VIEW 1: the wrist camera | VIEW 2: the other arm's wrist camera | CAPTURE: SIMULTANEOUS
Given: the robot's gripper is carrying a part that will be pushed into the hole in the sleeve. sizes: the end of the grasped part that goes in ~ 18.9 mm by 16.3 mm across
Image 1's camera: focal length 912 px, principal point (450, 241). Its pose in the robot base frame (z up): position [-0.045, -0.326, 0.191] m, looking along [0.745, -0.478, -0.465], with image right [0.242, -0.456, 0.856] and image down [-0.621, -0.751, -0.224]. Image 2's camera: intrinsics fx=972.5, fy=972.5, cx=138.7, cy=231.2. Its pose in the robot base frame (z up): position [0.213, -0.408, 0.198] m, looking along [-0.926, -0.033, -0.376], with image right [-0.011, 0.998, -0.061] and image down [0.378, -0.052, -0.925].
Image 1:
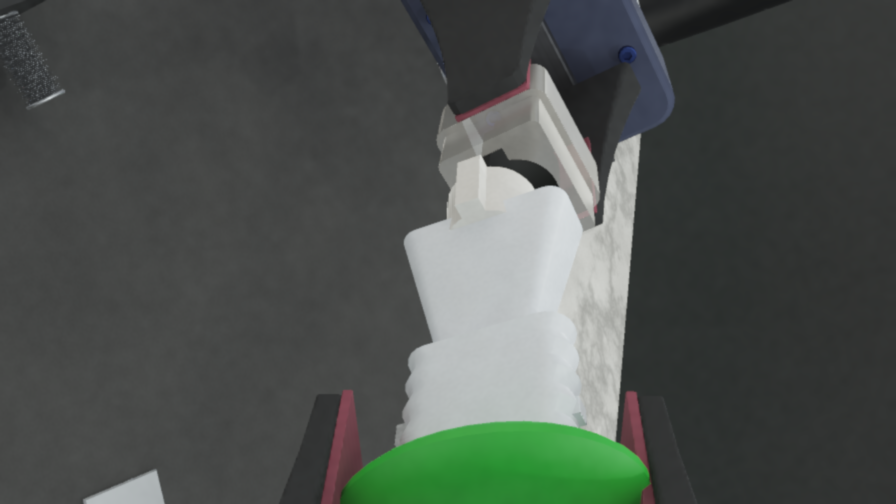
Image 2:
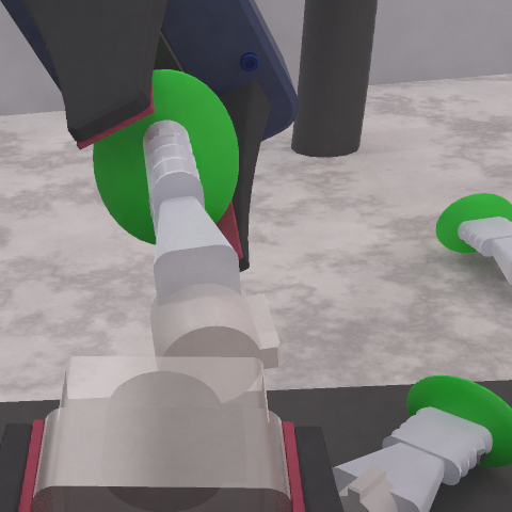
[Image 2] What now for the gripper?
Tilt the part's rear end 7 degrees to the right, pivoting on its tip. Twist it 5 degrees anticlockwise, as seen from its rear end. Move the part 6.9 mm to the left and 1.3 mm toward the viewer. Then guide it straight in.
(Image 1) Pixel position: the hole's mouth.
(517, 197)
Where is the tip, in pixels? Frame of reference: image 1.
(492, 202)
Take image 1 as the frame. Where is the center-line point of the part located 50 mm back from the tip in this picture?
(489, 417)
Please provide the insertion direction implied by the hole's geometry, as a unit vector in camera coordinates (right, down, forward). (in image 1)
[0.08, -0.54, 0.84]
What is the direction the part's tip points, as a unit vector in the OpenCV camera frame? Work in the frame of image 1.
[0.04, -0.63, 0.78]
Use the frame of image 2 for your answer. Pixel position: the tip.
(211, 366)
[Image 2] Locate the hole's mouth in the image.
(164, 415)
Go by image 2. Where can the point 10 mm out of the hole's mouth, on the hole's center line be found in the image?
(165, 367)
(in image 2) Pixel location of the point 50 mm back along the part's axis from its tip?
(174, 198)
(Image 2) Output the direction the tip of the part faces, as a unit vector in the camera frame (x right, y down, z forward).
[0.08, 0.53, -0.84]
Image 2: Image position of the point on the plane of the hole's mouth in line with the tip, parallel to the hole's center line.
(213, 421)
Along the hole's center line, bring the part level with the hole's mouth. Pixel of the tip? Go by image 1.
(495, 171)
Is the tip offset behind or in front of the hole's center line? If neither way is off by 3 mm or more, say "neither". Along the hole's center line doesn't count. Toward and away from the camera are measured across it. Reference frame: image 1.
In front
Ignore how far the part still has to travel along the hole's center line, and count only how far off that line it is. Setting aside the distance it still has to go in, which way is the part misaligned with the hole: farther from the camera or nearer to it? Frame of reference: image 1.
Nearer
